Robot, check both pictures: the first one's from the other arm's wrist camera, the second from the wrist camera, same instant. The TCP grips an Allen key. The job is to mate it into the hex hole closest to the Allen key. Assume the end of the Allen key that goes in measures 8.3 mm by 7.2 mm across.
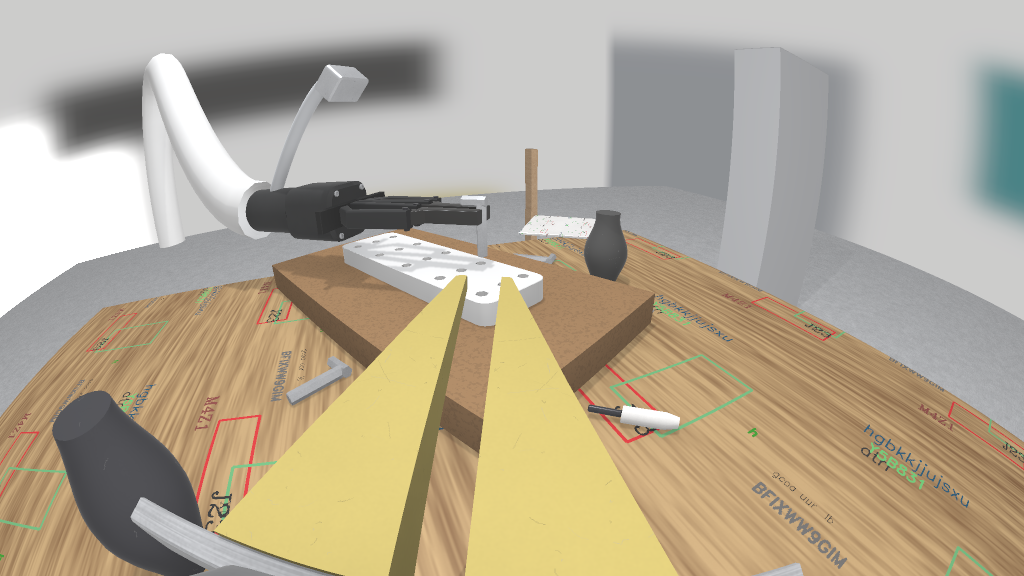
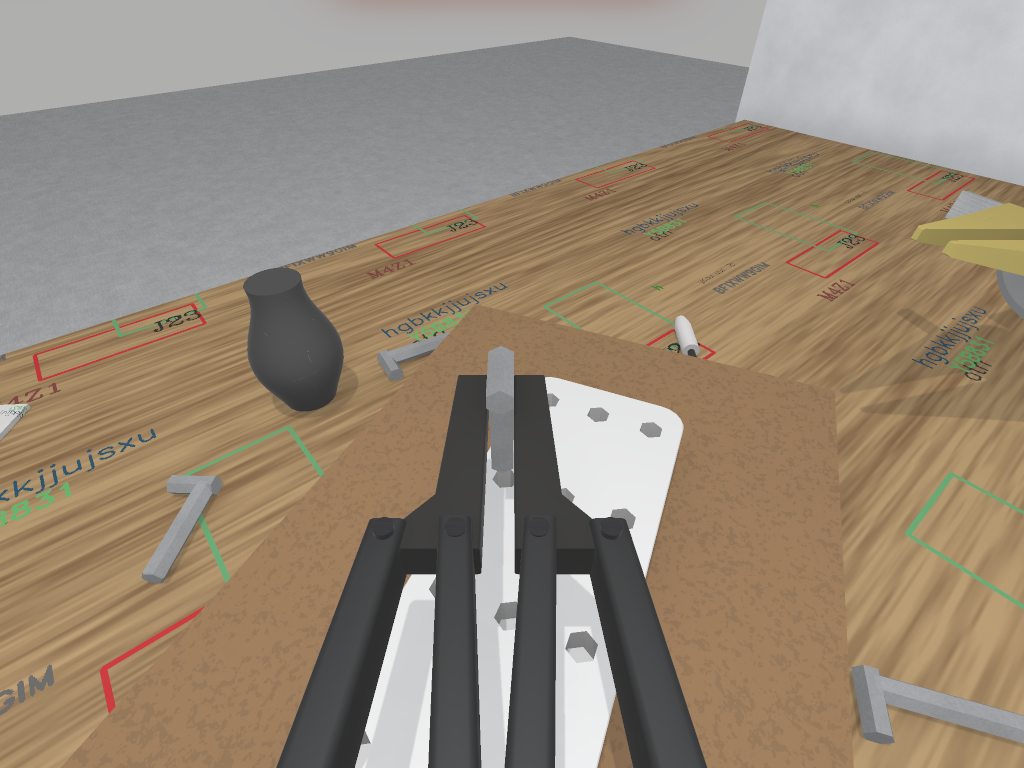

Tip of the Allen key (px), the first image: [482, 256]
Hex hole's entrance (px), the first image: [480, 263]
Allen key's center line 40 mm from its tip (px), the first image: [480, 204]
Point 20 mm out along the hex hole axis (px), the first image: [480, 237]
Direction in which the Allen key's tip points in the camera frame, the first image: [0.01, 0.92, 0.38]
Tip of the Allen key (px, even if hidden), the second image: [502, 464]
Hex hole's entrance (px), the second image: [505, 478]
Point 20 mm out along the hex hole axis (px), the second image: [504, 437]
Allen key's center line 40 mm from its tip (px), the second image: [501, 371]
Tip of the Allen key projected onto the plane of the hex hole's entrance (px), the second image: [502, 475]
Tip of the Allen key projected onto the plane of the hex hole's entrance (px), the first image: [482, 263]
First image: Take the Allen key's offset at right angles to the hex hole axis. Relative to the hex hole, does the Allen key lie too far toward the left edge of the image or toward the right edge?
It lies too far toward the right edge.
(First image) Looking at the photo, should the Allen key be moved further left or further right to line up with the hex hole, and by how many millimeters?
Further left, 1.4 mm
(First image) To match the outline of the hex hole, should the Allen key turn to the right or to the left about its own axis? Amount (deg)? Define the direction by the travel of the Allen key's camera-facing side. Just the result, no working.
Left, 23°
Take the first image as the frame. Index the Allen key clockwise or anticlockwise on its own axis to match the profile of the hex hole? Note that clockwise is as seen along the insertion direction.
Clockwise
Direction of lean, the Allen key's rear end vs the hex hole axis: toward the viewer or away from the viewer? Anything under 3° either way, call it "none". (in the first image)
none
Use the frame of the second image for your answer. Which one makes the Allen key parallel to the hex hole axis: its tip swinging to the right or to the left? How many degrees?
0°
